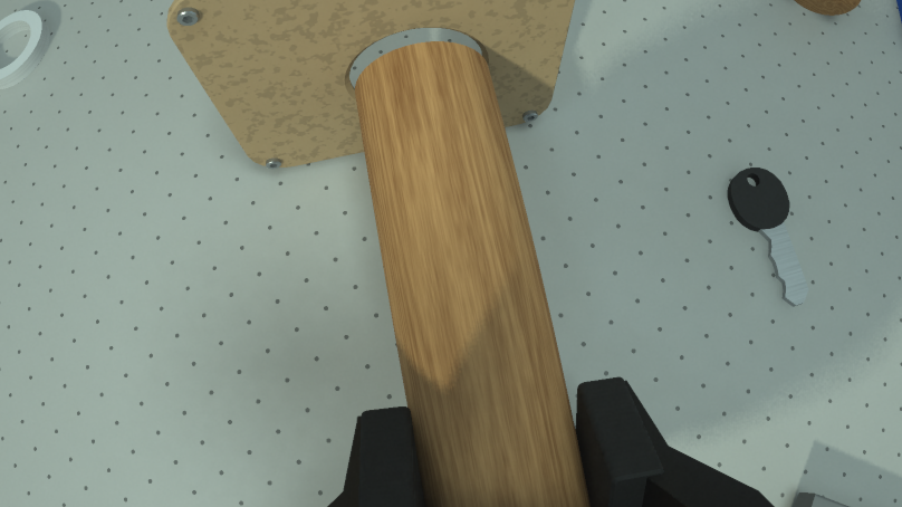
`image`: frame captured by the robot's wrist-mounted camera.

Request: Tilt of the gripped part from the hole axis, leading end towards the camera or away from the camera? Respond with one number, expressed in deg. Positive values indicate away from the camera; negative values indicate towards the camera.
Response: 0
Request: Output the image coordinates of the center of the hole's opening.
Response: [417, 73]
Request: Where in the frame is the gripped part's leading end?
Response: [422, 83]
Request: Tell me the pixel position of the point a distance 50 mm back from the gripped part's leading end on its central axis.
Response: [467, 301]
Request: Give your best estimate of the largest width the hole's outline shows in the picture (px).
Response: 135 px
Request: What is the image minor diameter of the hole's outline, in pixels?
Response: 75 px
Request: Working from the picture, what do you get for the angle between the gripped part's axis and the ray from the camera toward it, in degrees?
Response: 57°
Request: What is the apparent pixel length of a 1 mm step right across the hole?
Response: 4.5
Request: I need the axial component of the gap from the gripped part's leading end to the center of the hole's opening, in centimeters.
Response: 0.4 cm
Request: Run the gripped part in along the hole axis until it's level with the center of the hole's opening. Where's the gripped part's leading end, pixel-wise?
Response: [419, 70]
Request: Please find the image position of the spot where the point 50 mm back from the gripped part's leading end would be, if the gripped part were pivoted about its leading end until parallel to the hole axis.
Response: [467, 301]
